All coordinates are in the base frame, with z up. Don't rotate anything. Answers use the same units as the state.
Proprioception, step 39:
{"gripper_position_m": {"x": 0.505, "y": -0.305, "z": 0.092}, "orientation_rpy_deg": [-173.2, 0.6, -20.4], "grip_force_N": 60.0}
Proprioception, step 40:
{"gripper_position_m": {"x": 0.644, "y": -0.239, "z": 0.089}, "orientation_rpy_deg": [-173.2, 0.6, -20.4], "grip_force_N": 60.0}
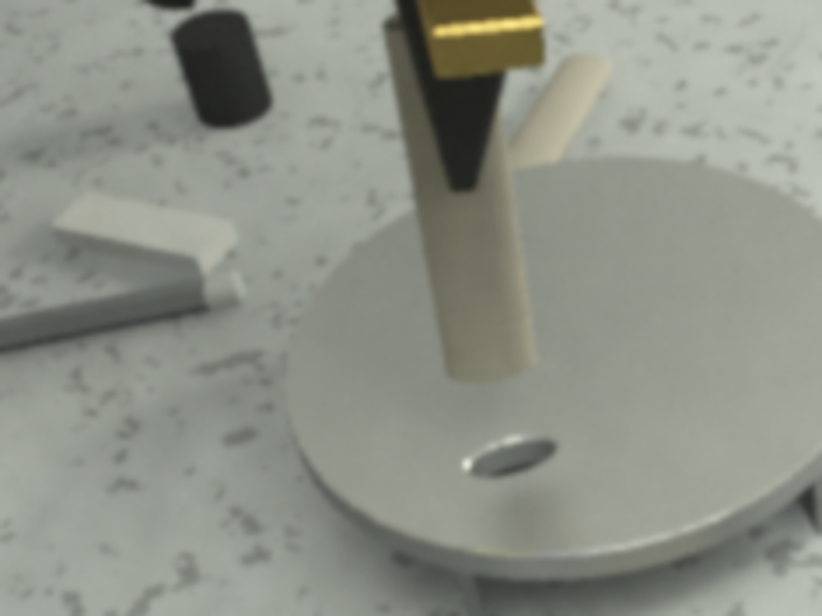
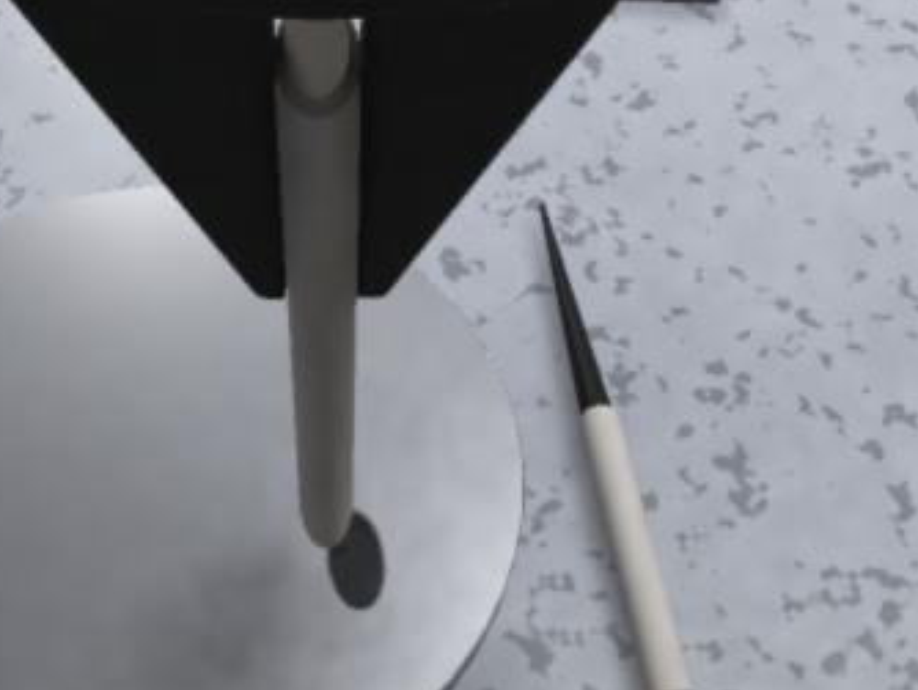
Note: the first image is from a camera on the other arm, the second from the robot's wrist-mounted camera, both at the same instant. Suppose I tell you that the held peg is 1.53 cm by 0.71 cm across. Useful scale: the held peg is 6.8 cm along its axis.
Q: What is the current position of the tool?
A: {"x": 0.644, "y": -0.239, "z": 0.089}

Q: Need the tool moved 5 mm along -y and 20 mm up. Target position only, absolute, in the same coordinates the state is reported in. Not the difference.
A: {"x": 0.644, "y": -0.244, "z": 0.109}

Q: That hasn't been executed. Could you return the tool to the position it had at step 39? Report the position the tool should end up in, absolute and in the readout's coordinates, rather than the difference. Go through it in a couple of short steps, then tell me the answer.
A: Now at {"x": 0.644, "y": -0.239, "z": 0.089}
Move by {"x": -0.139, "y": -0.066, "z": 0.003}
x: 0.644 - 0.139 = 0.505
y: -0.239 - 0.066 = -0.305
z: 0.089 + 0.003 = 0.092
Answer: {"x": 0.505, "y": -0.305, "z": 0.092}

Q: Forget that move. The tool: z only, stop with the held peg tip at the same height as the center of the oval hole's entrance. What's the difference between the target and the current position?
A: {"x": 0.000, "y": 0.000, "z": -0.016}
